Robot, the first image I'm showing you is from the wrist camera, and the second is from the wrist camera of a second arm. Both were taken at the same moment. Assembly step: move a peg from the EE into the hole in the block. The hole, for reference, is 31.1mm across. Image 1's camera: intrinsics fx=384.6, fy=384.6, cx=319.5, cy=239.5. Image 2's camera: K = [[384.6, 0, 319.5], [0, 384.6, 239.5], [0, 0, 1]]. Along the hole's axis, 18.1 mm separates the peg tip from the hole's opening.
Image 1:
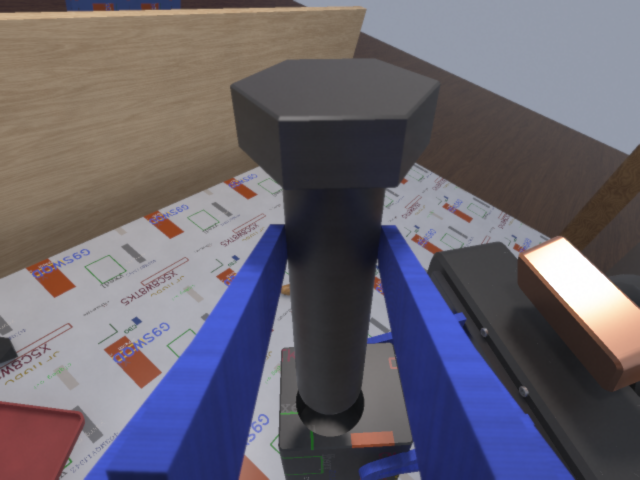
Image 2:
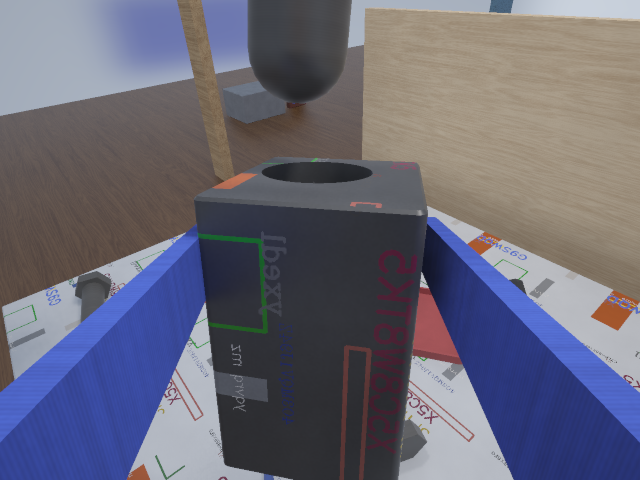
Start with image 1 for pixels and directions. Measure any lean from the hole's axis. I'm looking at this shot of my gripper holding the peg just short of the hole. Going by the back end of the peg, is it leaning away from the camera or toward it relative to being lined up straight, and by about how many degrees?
Away from the camera, 4°

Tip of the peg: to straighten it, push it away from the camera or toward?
Away

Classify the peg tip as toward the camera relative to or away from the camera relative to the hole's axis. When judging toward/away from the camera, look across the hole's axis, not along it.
Toward

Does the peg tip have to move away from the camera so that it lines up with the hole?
Yes

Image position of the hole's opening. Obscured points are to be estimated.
(330, 400)

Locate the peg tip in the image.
(329, 395)

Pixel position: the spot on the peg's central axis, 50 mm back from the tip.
(330, 315)

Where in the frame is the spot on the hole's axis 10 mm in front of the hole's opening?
(330, 390)

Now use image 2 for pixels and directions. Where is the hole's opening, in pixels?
(317, 171)

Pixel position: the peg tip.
(295, 102)

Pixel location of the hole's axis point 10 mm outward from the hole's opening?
(317, 134)

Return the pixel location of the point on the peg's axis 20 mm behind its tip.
(299, 17)

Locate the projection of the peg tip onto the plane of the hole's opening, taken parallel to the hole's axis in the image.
(296, 169)

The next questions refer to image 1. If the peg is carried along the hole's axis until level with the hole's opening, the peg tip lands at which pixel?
(328, 414)

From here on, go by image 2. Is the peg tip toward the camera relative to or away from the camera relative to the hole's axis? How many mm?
Away, 2.5 mm

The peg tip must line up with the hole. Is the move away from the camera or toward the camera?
Toward
